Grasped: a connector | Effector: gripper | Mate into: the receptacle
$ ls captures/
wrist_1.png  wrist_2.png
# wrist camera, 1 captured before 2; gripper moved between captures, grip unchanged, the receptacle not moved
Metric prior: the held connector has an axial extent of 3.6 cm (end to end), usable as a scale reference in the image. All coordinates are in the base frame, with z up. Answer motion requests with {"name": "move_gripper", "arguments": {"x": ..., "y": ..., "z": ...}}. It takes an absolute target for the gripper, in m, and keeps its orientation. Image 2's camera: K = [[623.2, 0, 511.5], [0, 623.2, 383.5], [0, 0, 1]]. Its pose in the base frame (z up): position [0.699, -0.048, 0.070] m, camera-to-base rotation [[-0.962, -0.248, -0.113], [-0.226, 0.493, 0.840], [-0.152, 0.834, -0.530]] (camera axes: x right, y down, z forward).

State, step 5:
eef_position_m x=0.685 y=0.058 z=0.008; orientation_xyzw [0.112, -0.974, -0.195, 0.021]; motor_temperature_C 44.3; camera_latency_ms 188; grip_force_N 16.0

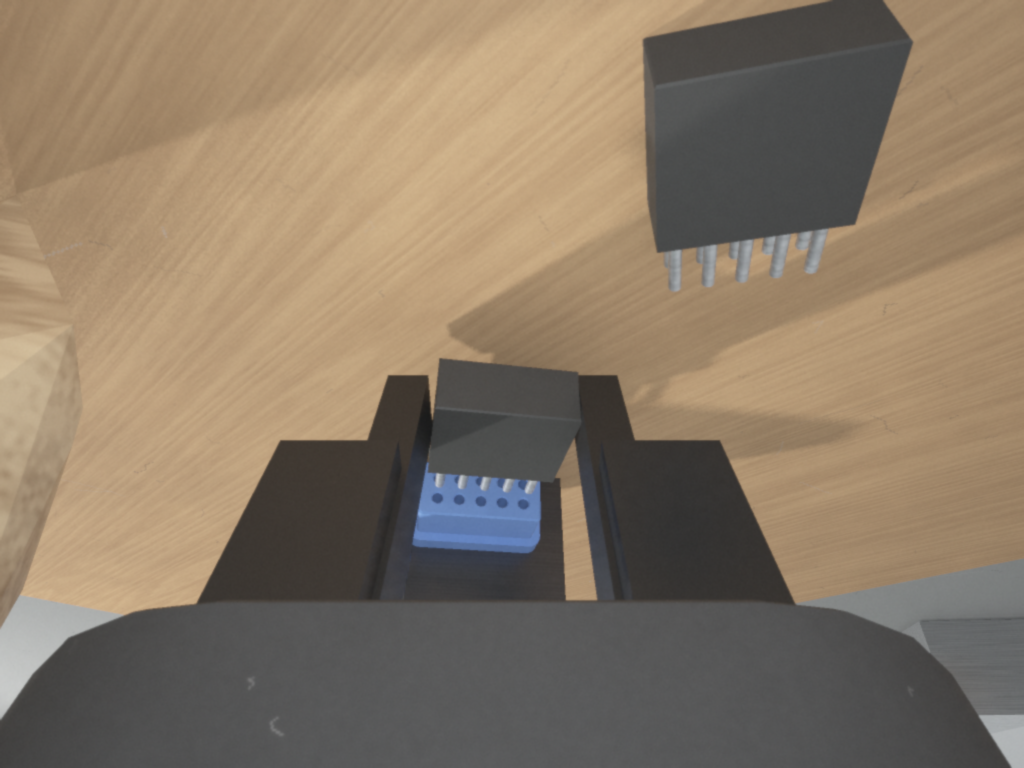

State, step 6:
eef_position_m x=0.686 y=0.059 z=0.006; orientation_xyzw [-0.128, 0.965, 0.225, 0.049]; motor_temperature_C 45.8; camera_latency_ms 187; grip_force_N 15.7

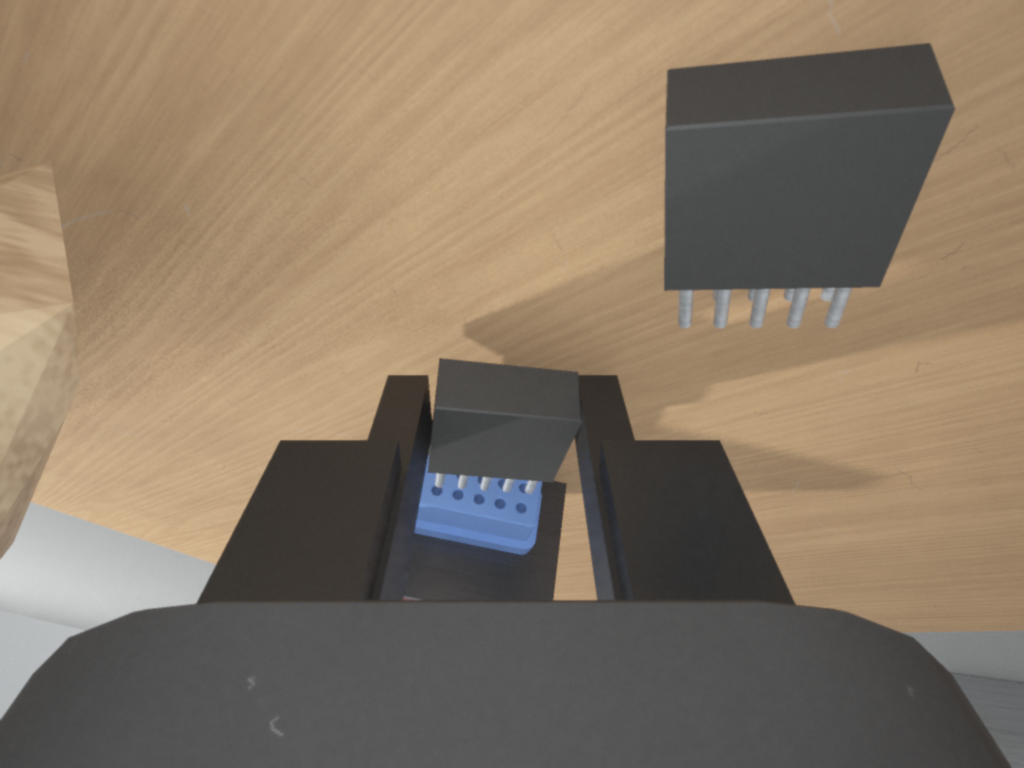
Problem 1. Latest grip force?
15.7 N

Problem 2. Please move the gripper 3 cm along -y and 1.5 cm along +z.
{"name": "move_gripper", "arguments": {"x": 0.686, "y": 0.029, "z": 0.021}}
